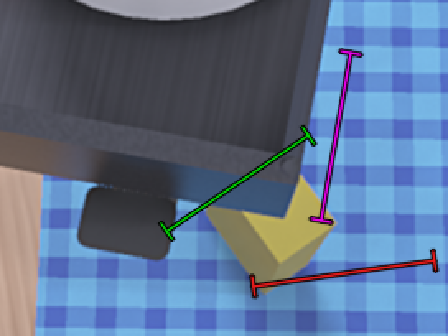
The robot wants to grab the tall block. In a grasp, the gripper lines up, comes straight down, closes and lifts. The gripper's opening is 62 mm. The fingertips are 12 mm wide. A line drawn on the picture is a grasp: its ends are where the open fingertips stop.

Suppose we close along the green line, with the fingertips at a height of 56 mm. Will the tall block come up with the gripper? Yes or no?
Yes
